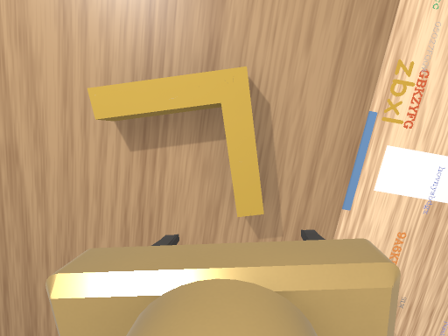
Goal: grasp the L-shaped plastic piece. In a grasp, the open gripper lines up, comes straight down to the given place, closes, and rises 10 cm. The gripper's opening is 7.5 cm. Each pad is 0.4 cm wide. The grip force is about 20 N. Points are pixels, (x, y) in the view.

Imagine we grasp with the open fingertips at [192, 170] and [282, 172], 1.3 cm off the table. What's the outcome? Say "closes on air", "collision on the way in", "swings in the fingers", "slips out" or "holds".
holds
